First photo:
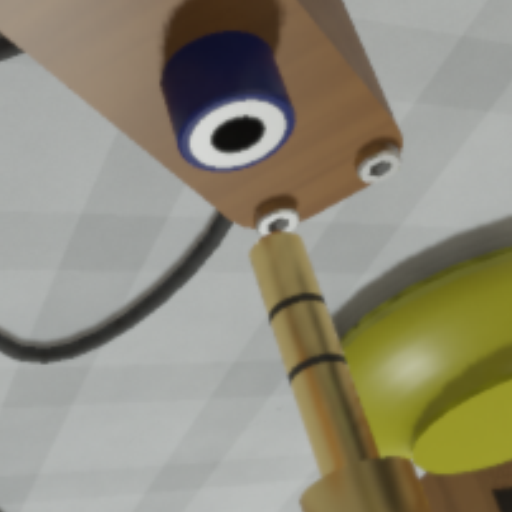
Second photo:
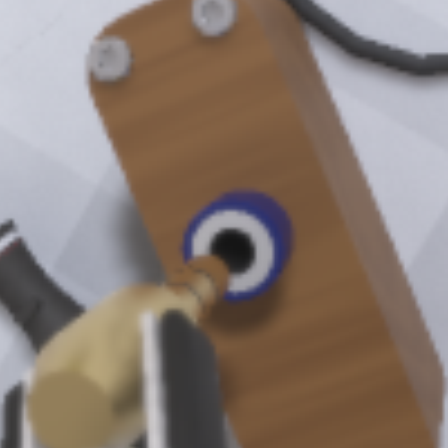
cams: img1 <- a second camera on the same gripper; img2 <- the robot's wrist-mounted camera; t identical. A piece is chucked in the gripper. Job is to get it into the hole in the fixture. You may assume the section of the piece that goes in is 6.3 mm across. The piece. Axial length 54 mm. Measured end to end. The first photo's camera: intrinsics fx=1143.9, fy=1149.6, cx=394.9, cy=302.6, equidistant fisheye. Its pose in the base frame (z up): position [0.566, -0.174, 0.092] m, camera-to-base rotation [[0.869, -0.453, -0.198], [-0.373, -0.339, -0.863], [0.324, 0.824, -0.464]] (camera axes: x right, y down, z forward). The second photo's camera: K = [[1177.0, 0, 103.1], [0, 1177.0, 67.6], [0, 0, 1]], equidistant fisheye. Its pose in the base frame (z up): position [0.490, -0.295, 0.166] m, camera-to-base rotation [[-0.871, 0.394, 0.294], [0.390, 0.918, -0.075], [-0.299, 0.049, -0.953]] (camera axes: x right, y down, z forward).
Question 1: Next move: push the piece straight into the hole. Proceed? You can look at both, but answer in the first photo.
Yes. It's lined up and straight, so guide it straight in.
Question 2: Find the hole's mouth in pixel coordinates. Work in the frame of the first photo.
(237, 134)
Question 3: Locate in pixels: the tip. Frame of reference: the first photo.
(273, 242)
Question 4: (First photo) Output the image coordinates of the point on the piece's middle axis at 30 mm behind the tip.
(357, 484)
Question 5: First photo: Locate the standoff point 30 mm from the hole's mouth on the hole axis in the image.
(309, 348)
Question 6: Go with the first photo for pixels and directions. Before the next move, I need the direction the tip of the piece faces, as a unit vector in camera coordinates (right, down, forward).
[-0.32, -0.82, 0.46]
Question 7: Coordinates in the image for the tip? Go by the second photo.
(207, 276)
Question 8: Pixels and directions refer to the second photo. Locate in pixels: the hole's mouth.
(232, 251)
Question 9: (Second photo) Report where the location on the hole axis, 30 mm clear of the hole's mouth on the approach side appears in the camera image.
(181, 302)
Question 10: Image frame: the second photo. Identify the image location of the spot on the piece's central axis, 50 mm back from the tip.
(83, 400)
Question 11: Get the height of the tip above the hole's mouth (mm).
16.1 mm
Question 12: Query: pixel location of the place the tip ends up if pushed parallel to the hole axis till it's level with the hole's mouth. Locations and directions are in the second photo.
(232, 251)
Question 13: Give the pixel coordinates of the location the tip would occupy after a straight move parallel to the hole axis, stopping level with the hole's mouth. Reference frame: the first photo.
(237, 134)
